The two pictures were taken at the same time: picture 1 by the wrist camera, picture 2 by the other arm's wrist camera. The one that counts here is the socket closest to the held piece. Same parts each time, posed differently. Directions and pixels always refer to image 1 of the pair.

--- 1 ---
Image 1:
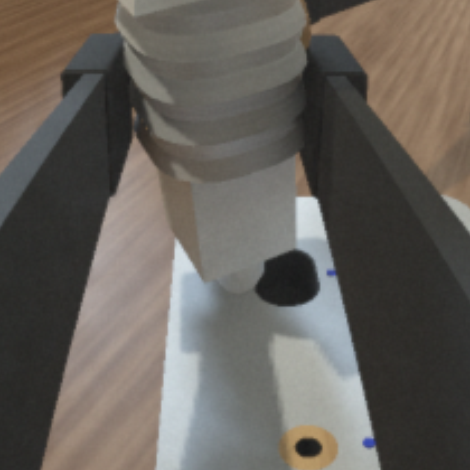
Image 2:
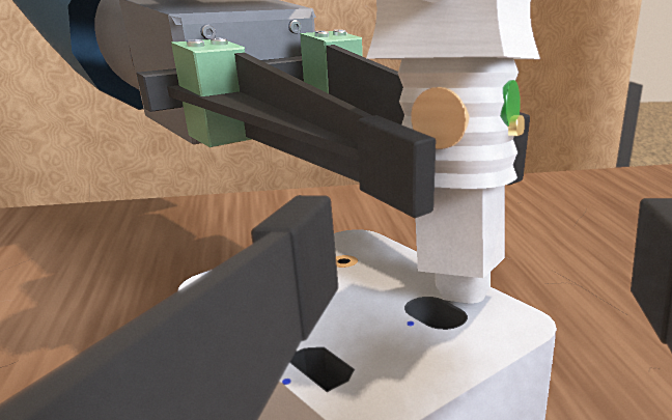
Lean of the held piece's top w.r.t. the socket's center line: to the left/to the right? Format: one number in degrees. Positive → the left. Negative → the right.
+3
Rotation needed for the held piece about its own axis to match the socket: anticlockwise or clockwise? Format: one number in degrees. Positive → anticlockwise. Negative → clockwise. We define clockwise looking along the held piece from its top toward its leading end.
-23

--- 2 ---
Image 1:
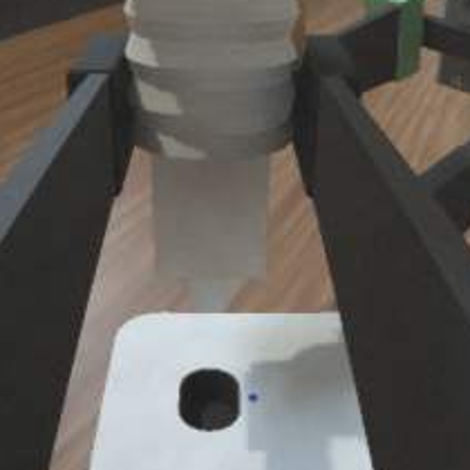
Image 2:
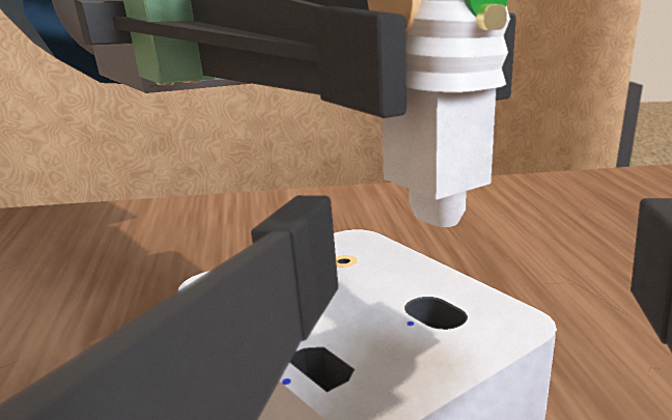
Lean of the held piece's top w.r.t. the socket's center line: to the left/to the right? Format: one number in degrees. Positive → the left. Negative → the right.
0
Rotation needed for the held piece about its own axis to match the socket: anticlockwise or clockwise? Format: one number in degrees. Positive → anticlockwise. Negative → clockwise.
0
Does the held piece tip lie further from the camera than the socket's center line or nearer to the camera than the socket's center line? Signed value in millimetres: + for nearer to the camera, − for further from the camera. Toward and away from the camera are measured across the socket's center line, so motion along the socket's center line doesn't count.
0.0

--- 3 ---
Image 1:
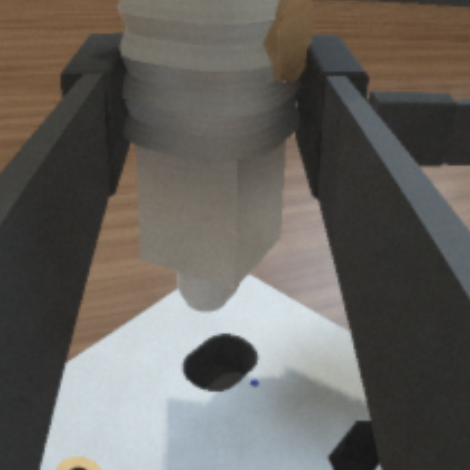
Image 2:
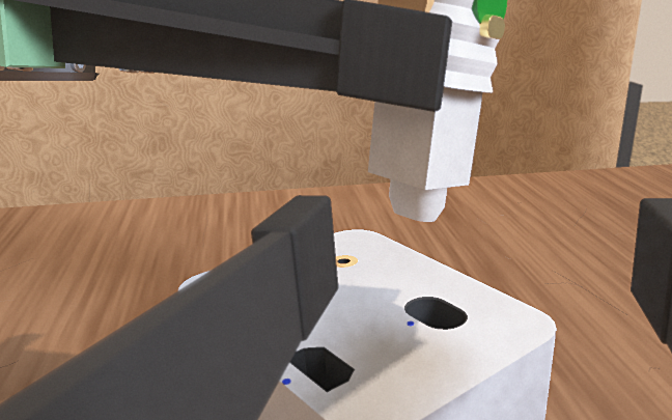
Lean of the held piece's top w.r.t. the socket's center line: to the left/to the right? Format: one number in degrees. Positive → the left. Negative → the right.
+9
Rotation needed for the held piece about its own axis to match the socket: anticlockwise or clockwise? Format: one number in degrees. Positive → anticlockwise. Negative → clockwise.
-9
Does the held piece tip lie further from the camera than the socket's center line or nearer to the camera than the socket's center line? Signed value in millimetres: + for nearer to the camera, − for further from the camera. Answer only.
+8.2

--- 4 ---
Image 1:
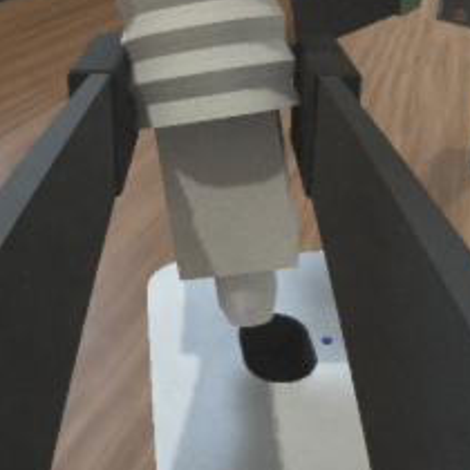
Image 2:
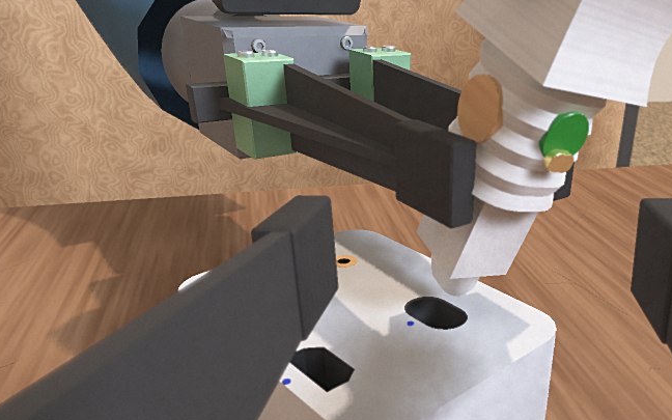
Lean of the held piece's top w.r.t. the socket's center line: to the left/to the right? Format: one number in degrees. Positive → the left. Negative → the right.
+11
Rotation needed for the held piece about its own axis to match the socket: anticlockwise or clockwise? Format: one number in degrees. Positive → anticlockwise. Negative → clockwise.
+12
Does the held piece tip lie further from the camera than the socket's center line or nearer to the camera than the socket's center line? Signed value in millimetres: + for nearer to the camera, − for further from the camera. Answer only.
+1.2
